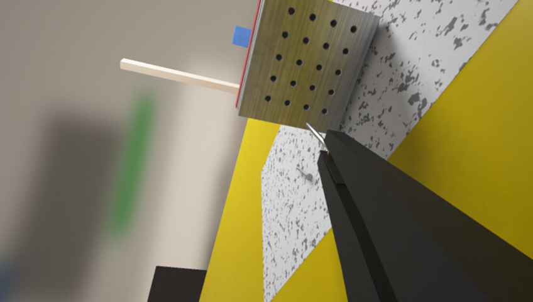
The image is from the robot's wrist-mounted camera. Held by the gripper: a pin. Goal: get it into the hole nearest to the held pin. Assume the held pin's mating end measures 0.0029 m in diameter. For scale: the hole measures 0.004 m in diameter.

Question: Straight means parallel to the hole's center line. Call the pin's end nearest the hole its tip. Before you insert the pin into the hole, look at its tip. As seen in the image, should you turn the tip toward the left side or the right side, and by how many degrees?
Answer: The right side, 6 degrees
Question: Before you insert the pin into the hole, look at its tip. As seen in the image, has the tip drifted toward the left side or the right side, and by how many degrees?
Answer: The left side, 6 degrees
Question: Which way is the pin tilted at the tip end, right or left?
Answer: Left
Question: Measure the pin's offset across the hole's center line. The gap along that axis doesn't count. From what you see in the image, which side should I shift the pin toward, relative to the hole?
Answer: The left
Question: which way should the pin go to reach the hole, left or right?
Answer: left
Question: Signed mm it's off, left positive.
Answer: -3.6 mm
